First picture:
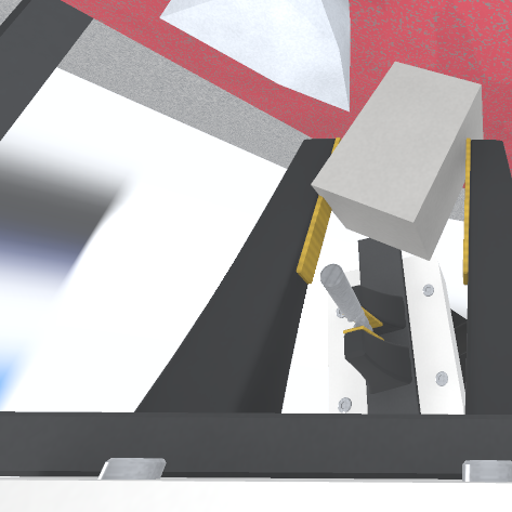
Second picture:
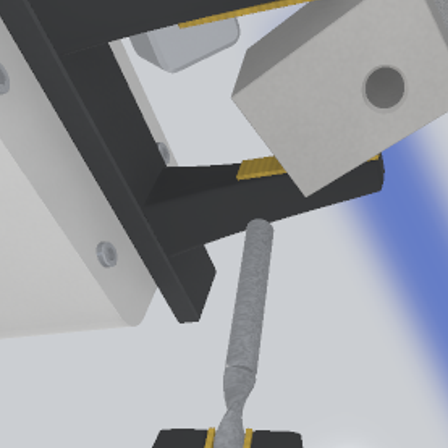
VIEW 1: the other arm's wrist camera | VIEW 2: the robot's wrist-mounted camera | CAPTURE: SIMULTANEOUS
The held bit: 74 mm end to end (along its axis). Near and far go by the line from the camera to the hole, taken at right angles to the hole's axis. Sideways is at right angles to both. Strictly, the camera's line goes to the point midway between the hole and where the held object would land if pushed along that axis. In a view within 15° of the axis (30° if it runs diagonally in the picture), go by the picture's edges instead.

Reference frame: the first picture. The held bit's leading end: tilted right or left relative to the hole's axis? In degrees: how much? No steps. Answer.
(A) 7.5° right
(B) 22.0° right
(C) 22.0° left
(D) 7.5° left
A
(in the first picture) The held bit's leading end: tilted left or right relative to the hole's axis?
right
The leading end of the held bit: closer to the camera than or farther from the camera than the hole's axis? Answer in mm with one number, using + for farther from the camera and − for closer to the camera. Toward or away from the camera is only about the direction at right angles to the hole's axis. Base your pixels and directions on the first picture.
-11
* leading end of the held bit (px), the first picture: (331, 274)
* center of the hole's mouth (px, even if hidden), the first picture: (422, 161)
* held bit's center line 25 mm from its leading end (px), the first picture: (348, 303)
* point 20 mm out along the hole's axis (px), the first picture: (431, 196)
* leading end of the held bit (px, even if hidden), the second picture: (260, 228)
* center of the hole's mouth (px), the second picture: (385, 89)
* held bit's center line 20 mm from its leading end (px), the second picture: (249, 308)
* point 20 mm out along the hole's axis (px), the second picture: (389, 148)
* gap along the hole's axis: 3 mm
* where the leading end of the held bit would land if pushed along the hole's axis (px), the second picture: (262, 219)
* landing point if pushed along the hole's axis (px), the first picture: (326, 270)
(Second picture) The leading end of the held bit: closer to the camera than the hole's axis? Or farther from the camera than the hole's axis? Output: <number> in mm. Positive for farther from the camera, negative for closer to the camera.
26
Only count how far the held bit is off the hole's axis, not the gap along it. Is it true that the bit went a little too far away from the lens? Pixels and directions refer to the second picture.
Yes
